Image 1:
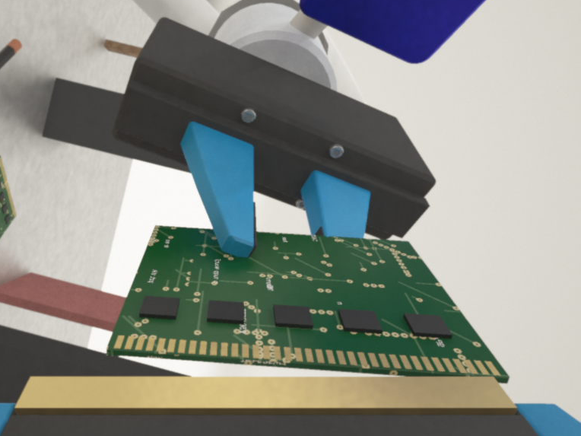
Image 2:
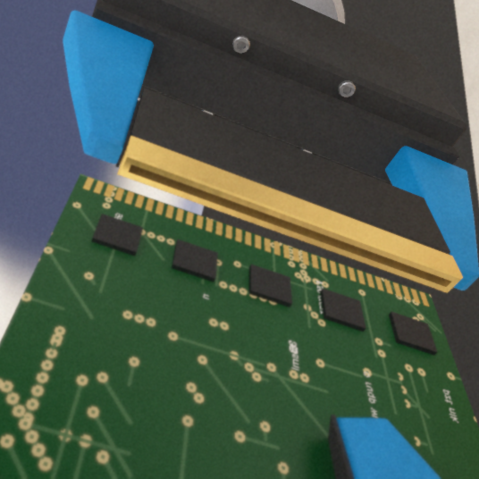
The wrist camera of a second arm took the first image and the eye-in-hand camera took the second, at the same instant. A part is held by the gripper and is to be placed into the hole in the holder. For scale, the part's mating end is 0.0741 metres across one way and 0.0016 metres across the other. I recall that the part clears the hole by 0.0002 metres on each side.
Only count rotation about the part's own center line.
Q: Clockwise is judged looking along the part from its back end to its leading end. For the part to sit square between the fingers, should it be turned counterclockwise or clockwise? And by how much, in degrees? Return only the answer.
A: Counterclockwise, 20 degrees
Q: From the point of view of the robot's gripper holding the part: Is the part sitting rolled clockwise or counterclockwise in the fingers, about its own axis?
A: Clockwise
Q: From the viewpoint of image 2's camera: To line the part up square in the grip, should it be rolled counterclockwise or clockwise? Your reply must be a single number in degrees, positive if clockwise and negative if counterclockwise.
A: -20
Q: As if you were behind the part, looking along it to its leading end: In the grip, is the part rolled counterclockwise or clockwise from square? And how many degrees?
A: Clockwise, 20 degrees
